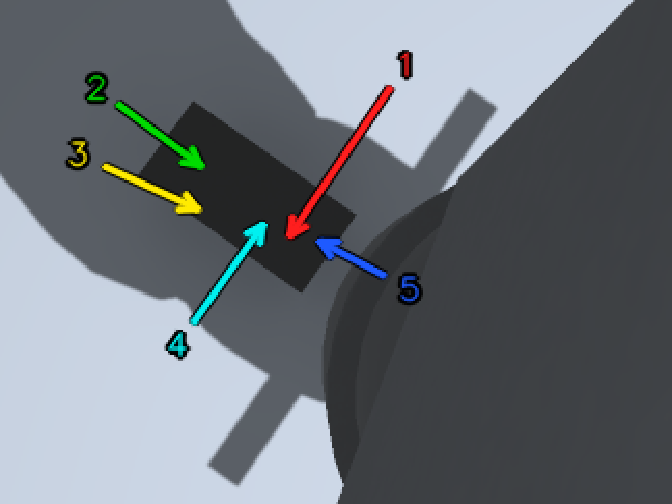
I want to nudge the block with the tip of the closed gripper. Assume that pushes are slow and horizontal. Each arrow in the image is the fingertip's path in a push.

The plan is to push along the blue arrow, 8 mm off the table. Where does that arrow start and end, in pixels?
From (383, 275) to (319, 241)

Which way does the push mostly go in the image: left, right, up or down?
left

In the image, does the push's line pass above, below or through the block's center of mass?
Through it

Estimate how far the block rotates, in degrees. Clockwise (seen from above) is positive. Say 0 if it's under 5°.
0
